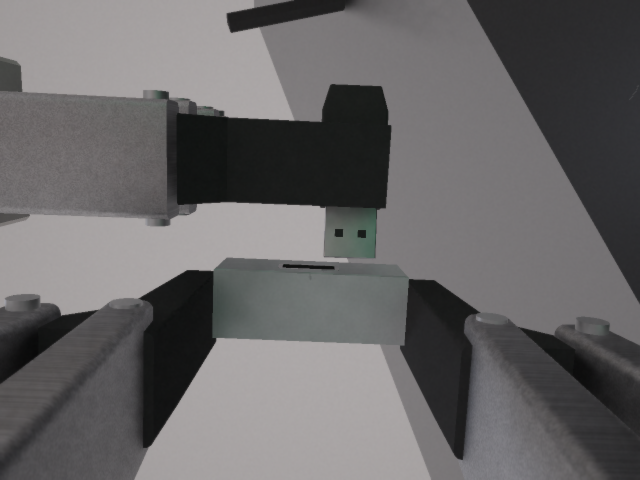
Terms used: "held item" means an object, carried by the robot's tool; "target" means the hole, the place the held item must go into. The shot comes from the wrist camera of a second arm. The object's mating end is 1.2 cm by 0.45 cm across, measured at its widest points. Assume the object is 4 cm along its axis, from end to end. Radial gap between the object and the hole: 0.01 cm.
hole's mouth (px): (308, 267)
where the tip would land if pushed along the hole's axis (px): (348, 269)
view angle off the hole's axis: 80°
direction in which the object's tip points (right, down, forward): [-0.04, 1.00, -0.04]

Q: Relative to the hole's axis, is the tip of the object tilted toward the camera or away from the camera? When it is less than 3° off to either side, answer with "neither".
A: toward

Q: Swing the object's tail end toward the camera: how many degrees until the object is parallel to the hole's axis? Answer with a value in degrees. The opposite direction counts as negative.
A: 10
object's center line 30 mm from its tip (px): (353, 131)

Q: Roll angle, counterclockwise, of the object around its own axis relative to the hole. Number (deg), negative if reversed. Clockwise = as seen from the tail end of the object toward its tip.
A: -1

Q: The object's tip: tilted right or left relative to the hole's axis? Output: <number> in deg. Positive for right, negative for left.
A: 0
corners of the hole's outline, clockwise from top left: (283, 264), (334, 266), (334, 270), (282, 267)

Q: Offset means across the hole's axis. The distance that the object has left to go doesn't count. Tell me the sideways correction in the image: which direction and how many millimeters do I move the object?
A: Left, 9.4 mm

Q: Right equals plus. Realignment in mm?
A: -9.4 mm
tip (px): (348, 258)

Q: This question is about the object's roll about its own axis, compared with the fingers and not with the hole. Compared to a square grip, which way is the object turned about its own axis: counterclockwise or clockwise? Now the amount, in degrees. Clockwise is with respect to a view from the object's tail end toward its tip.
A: 0°
